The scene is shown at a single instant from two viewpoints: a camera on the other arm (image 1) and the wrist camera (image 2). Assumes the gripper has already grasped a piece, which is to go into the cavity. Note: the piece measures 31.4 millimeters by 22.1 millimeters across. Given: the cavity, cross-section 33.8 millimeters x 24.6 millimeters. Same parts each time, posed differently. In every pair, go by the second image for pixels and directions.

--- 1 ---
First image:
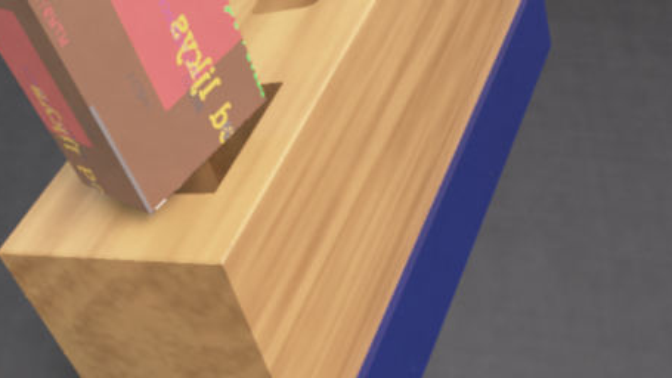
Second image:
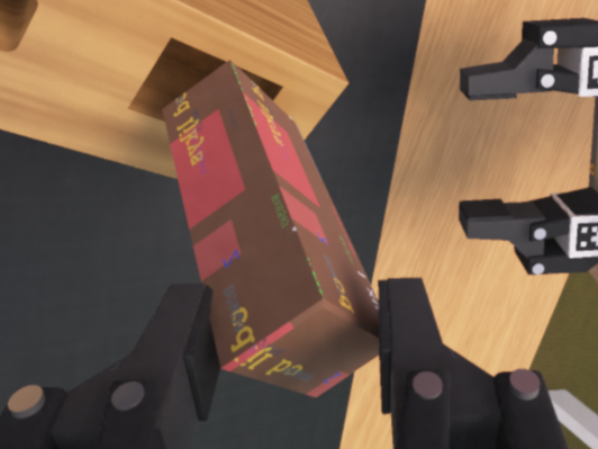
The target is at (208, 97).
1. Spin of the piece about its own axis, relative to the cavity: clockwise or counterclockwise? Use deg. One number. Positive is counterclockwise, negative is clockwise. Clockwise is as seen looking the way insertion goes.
-21.6

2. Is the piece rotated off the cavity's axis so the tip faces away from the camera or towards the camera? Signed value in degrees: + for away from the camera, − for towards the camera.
-2.7

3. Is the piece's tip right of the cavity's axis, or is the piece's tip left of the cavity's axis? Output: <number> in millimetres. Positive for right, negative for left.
5.5

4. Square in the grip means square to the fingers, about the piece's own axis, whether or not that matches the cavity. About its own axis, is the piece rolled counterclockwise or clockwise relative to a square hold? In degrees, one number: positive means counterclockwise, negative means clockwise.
28.2

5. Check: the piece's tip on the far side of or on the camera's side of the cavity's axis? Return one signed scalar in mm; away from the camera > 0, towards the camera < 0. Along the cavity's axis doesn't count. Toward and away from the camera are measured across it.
4.7
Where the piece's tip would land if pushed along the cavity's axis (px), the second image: (231, 107)

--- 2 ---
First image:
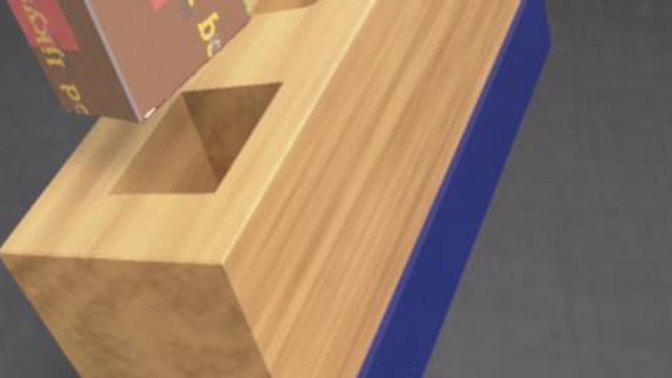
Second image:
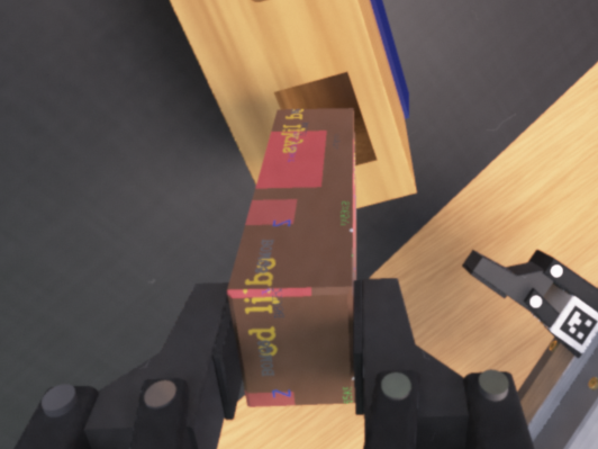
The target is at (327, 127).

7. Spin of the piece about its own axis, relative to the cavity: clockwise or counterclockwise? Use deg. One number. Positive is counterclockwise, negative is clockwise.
-15.8

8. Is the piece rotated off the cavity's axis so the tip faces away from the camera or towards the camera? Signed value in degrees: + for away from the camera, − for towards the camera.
0.0

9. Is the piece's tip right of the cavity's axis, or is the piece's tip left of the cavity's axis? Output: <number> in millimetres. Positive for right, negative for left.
-1.9

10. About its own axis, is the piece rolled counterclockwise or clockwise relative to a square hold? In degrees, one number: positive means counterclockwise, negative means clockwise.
0.0

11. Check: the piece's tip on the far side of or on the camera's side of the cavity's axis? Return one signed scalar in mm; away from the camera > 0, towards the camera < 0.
1.0
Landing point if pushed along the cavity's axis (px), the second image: (321, 129)

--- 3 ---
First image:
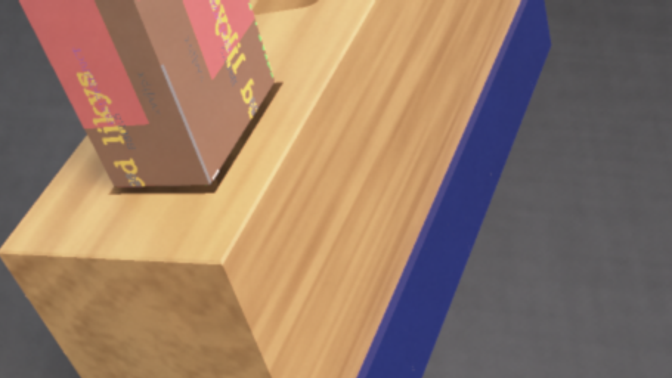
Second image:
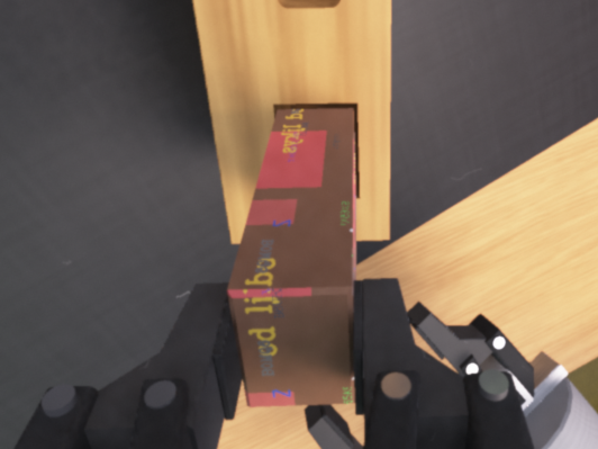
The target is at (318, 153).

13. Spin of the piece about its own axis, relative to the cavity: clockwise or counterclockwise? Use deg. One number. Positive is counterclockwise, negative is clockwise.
0.0

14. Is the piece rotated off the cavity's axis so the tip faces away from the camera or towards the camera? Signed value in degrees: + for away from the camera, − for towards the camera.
0.0

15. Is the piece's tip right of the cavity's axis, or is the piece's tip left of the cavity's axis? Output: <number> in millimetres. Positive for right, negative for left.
0.0

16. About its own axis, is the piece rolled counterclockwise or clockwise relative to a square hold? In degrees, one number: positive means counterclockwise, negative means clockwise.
0.0

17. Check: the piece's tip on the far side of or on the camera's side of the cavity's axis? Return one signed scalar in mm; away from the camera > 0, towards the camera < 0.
0.0
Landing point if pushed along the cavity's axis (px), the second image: (318, 153)

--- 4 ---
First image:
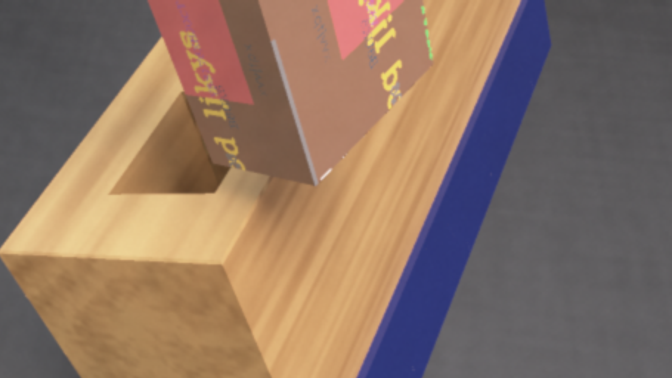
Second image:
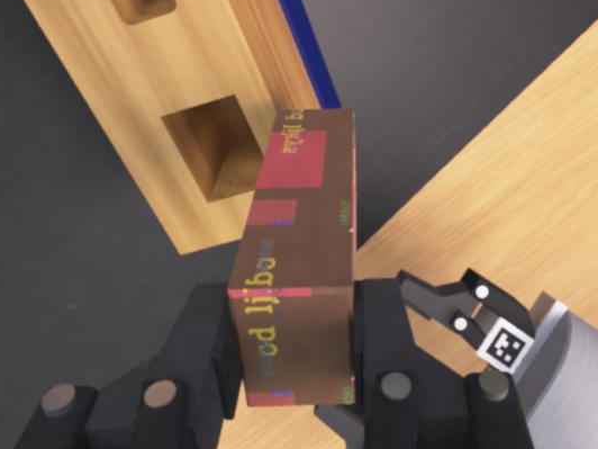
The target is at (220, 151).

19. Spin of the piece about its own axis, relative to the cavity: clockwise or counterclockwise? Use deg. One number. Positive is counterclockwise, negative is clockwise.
-16.8

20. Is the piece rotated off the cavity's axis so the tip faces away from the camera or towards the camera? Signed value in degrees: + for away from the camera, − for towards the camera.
0.1

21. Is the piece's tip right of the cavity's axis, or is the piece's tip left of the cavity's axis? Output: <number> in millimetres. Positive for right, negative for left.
29.2

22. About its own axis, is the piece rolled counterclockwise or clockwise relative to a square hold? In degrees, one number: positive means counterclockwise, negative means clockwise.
0.0

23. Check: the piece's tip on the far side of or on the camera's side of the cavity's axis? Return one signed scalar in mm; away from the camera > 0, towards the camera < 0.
-12.1
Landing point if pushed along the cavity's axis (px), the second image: (320, 142)

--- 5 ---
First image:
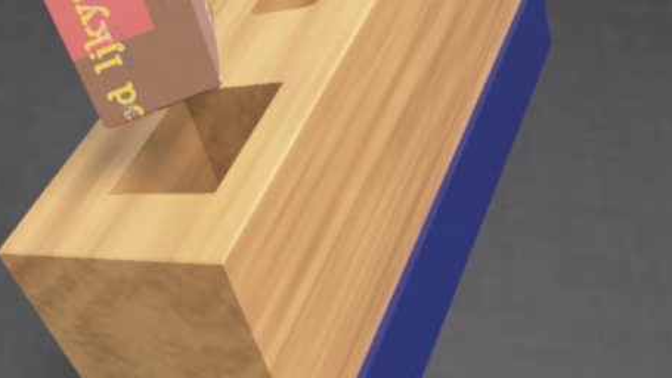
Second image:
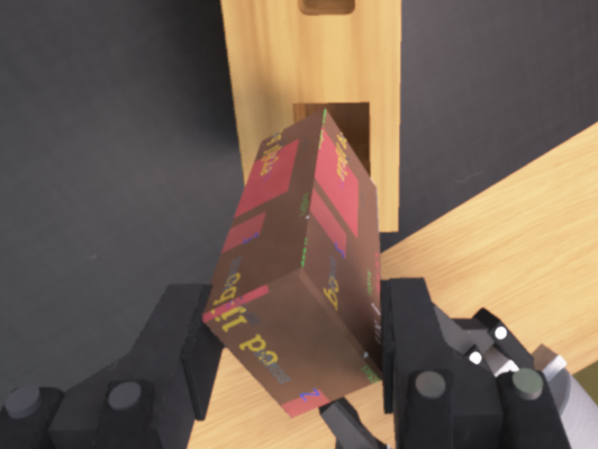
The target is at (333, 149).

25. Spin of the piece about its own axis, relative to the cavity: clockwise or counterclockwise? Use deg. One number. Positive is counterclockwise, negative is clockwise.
28.6

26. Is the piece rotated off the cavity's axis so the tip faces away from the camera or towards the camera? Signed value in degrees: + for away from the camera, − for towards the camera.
1.3

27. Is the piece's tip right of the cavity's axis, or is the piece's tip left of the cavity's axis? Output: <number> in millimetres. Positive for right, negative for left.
-3.6

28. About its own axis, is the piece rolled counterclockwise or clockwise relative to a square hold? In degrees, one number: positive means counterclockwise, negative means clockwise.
28.6

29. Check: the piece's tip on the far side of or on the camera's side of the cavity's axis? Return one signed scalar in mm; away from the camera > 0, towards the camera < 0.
-2.1
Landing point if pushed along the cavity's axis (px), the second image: (323, 142)
